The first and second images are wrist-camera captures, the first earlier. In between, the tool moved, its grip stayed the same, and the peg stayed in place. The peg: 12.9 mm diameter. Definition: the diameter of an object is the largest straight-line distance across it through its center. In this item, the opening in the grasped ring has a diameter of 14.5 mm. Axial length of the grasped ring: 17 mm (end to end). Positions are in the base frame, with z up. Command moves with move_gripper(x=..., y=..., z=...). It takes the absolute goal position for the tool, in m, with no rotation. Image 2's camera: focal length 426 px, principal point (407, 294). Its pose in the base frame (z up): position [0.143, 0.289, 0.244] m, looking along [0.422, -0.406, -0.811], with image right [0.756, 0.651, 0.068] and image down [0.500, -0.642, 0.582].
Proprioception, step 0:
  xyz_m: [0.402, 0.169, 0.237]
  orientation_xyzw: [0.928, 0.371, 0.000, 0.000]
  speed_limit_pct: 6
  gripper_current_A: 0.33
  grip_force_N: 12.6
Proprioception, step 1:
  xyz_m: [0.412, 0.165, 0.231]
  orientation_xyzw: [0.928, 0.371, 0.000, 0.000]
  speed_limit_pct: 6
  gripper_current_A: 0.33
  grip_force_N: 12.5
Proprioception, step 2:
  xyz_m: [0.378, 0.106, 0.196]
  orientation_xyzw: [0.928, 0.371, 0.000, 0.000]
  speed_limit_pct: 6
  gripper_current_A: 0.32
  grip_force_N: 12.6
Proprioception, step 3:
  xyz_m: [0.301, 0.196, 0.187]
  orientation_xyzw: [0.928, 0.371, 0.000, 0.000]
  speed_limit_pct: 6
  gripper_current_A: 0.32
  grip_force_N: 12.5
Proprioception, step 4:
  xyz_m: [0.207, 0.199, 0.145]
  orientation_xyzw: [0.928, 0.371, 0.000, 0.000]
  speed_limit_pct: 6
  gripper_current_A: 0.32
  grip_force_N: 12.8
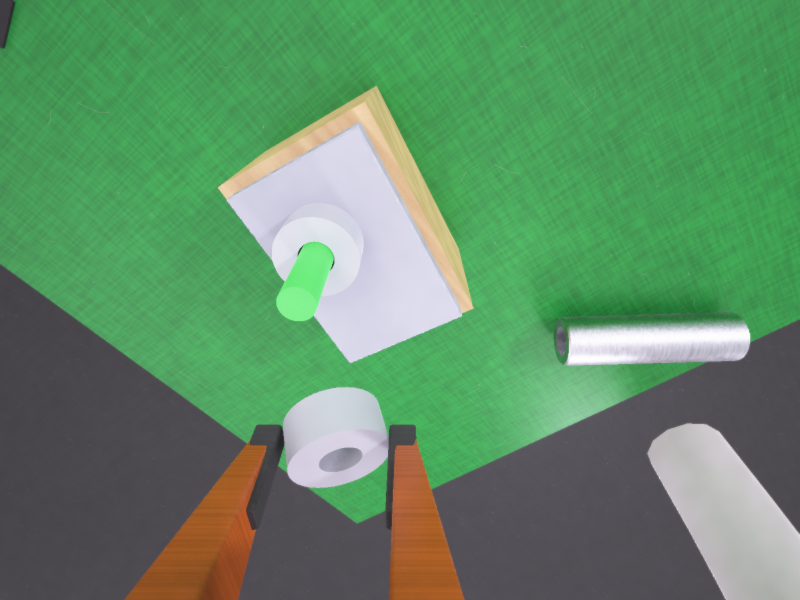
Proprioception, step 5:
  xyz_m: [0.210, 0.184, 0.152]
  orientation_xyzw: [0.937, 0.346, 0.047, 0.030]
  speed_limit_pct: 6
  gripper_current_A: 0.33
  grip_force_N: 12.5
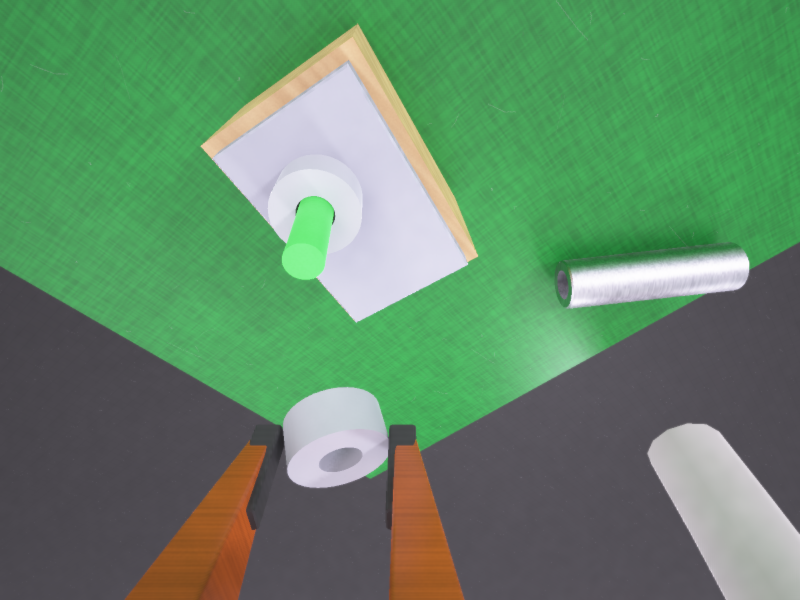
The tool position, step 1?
[0.412, 0.165, 0.231]

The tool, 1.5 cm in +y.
move_gripper(x=0.210, y=0.199, z=0.152)

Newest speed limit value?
6%
